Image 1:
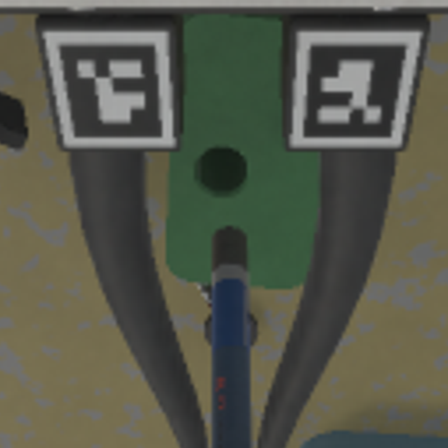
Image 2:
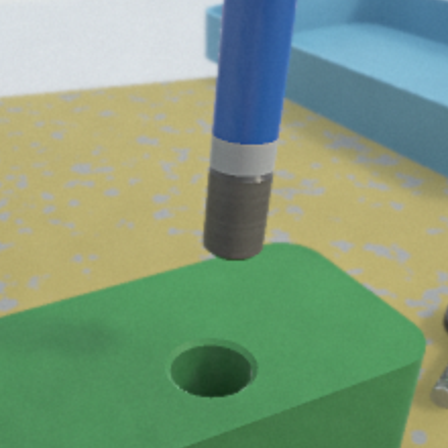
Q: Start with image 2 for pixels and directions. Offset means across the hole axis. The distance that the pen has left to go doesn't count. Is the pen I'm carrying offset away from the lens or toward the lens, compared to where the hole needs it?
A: It's offset away from the lens.
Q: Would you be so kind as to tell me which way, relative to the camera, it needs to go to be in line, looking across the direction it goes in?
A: Toward the camera
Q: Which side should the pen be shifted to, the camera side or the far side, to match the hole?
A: The camera side, 5 mm.
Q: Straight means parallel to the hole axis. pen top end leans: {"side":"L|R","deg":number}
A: {"side":"R","deg":4}
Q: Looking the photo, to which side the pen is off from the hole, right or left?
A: Right
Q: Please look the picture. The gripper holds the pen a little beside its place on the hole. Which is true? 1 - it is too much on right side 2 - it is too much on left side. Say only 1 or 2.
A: 1
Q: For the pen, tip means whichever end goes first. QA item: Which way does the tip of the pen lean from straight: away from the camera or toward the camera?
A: The tip leans 3° toward the camera.
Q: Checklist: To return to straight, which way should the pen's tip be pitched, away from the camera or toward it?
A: The tip should be pitched 3° away from the camera.
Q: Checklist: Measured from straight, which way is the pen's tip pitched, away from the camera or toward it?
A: The tip is pitched 3° toward the camera.
